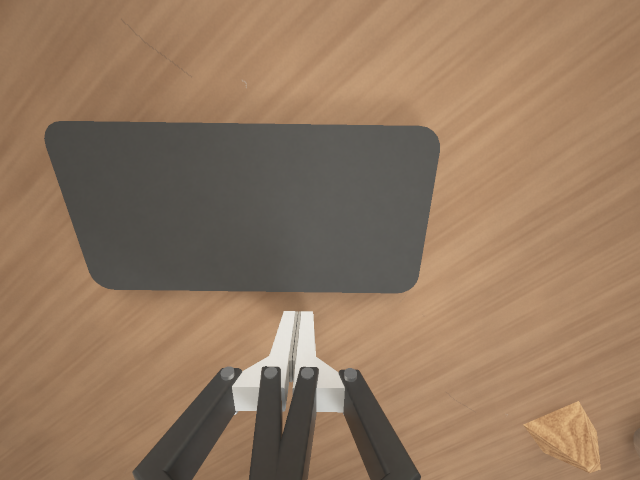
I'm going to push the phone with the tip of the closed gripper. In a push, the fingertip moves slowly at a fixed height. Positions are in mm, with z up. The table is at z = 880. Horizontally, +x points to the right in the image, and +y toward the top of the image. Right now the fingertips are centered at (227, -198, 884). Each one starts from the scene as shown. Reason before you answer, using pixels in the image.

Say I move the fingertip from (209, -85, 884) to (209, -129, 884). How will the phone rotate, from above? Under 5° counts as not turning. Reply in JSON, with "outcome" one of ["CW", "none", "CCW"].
Center of mass: (251, 214)
Path: (237, 51) to (248, 180)
The line of the push goes through the center of mass.
That leaves almost no lever to turn it.
Answer: {"outcome": "none"}

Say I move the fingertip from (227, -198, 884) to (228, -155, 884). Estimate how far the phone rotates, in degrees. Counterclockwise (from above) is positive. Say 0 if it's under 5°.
Center of mass: (251, 214)
Path: (298, 321) to (296, 242)
Looking along the push, its line passes 19 mm right of the center of mass.
Pushing on the right turns it counterclockwise.
Answer: 12
